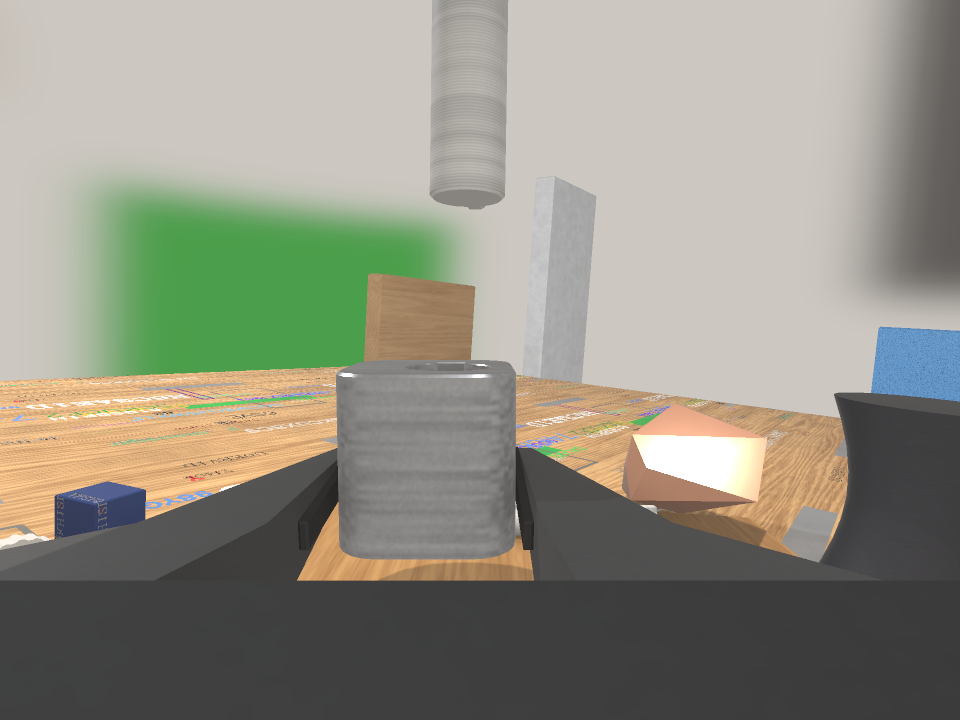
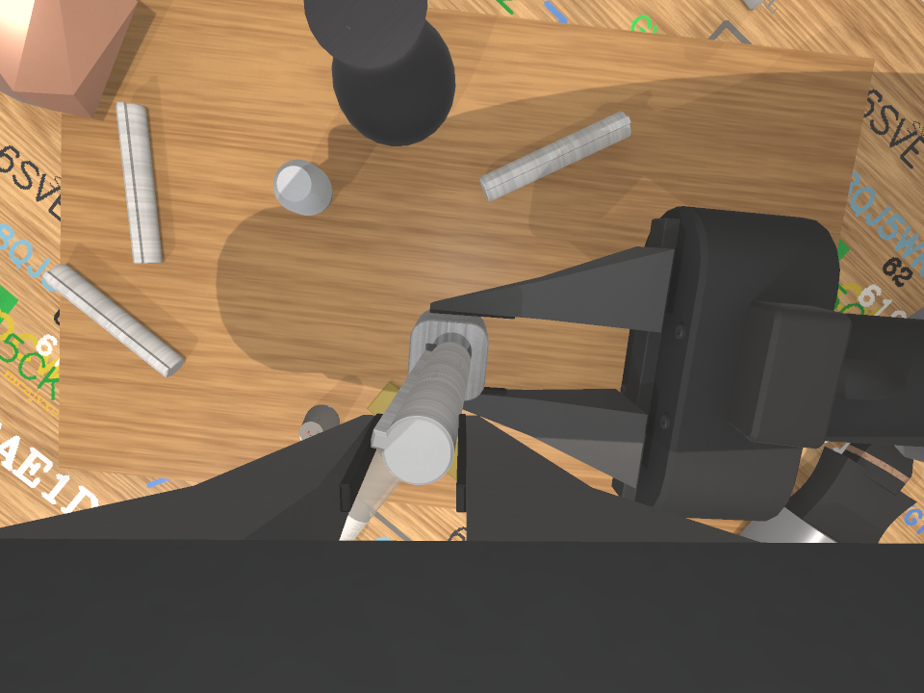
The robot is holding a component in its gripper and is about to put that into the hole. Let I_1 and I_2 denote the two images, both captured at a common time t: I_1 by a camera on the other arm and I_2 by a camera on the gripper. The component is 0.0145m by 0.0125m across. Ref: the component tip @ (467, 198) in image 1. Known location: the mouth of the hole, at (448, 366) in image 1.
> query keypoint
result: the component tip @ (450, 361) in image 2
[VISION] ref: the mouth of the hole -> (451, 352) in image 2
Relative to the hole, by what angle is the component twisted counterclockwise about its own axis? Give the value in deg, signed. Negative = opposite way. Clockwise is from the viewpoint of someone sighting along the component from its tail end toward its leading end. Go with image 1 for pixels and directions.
-10

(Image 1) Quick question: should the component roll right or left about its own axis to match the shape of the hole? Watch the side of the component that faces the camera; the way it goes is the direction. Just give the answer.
Right
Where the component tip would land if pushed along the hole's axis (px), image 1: (467, 366)
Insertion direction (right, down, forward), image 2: [0.01, -0.20, 0.98]

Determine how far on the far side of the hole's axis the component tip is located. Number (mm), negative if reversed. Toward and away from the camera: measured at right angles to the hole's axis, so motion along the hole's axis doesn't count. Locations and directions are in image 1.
0

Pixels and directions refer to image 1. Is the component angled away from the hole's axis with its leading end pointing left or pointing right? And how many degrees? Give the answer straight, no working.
1° left
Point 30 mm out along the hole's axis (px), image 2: (448, 373)
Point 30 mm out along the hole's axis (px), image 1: (447, 186)
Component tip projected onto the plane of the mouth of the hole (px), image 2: (452, 343)
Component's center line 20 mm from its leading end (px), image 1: (469, 76)
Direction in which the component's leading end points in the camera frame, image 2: [0.05, -0.18, 0.98]
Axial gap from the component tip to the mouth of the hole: 28 mm
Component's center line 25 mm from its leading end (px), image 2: (442, 381)

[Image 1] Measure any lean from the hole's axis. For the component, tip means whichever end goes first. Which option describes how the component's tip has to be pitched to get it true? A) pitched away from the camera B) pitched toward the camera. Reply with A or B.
A

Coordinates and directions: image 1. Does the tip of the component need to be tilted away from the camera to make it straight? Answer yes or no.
yes

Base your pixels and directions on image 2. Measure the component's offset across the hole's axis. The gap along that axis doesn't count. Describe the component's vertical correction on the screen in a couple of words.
Move it down
